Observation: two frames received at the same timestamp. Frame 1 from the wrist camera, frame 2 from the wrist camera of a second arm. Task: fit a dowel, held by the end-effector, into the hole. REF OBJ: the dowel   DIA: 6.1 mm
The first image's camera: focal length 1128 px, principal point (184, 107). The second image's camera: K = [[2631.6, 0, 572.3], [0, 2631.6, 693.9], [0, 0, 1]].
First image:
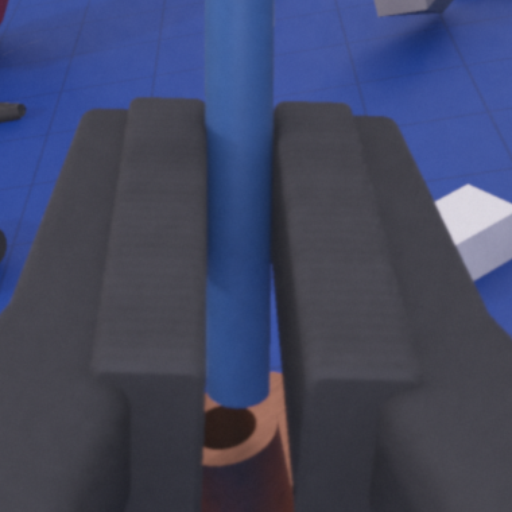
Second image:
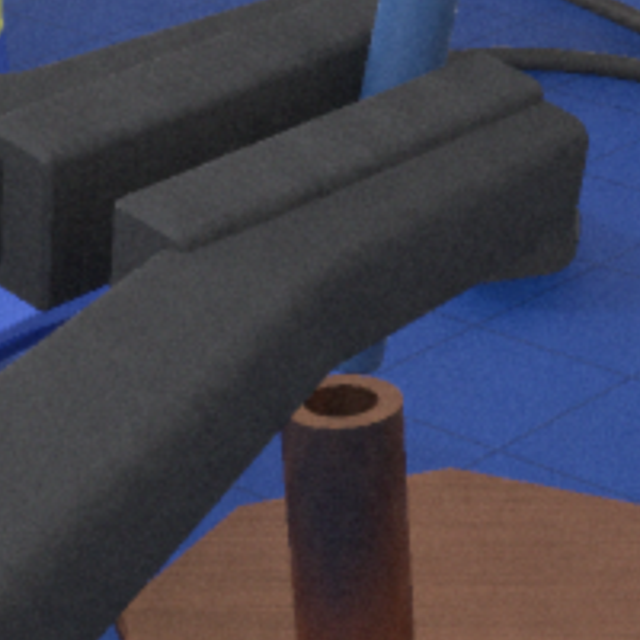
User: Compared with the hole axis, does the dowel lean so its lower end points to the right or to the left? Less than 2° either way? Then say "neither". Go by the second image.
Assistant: left
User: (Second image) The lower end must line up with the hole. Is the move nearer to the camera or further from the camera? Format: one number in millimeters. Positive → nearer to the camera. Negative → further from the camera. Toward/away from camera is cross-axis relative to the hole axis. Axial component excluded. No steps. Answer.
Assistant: -2.5
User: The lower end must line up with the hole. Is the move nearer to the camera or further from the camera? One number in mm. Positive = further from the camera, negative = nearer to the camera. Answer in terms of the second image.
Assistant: 2.5
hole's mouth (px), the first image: (224, 426)
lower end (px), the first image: (238, 393)
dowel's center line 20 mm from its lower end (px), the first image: (238, 198)
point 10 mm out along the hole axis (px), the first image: (205, 346)
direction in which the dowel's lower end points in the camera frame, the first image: [0.01, 0.96, 0.28]
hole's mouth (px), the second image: (340, 400)
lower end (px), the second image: (346, 359)
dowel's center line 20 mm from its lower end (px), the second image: (391, 135)
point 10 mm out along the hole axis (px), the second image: (334, 292)
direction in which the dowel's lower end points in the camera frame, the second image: [-0.23, 0.83, 0.50]
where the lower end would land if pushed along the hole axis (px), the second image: (349, 413)
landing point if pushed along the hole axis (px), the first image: (246, 432)
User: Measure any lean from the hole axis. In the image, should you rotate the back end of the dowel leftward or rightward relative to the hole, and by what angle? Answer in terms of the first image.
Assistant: Leftward, 11°
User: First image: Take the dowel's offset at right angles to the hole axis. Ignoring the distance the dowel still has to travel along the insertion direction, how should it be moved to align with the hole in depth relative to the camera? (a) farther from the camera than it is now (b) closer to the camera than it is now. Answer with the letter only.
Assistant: a
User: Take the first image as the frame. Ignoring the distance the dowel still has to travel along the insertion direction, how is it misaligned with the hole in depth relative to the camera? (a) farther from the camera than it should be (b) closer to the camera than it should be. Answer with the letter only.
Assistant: b
